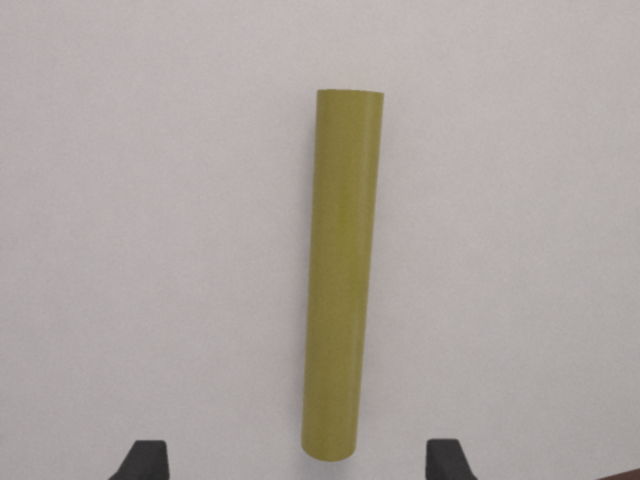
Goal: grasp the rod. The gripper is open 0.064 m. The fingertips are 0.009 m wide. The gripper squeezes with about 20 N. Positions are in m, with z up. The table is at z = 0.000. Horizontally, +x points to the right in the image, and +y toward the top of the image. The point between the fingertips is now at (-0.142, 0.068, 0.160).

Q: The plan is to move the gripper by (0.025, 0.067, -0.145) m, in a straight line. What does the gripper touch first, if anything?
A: Nothing

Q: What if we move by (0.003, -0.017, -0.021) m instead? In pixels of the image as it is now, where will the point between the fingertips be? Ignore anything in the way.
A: (310, 458)

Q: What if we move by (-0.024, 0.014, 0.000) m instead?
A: (195, 407)

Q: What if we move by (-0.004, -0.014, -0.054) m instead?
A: (296, 389)

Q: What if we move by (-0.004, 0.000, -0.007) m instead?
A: (282, 439)

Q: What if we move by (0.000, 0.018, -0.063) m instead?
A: (306, 297)

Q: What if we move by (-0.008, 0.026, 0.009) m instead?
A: (254, 383)
